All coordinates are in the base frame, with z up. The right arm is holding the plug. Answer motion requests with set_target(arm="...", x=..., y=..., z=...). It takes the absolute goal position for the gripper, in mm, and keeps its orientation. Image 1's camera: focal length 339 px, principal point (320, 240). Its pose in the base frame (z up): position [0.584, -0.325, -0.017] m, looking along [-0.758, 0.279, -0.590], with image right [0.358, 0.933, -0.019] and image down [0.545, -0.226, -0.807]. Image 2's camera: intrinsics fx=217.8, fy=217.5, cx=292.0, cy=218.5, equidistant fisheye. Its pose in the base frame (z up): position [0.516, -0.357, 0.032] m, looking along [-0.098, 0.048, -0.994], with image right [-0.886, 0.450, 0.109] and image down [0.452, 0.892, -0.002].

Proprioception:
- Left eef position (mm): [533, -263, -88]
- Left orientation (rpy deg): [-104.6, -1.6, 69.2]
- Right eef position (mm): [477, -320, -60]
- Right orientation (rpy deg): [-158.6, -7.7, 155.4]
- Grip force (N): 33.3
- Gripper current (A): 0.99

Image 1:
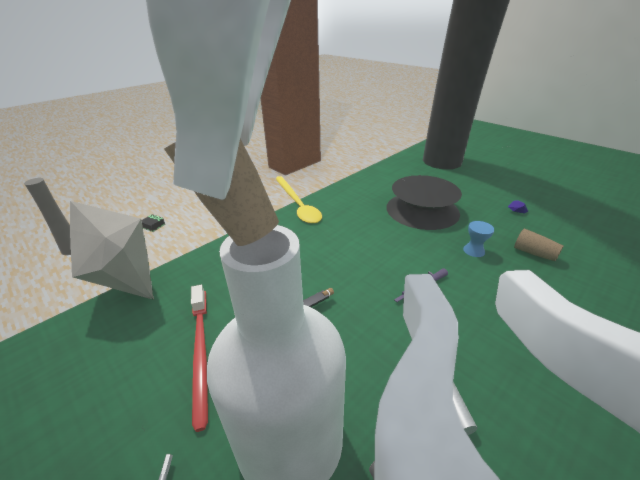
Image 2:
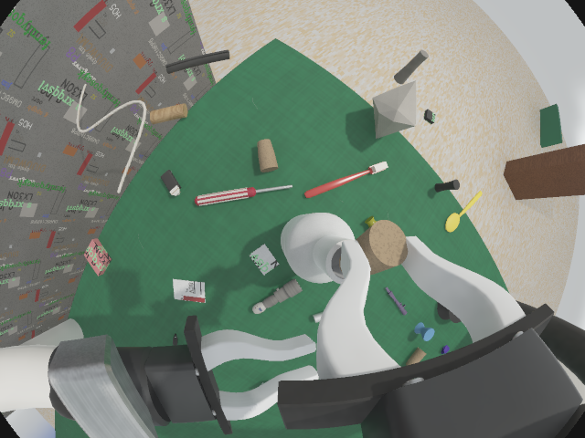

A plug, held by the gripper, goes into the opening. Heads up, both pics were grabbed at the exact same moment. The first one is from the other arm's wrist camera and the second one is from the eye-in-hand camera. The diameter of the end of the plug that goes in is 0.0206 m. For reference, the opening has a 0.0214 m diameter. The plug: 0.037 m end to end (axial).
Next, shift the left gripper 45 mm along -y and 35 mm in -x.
set_target(arm="left", x=498, y=-308, z=-88)
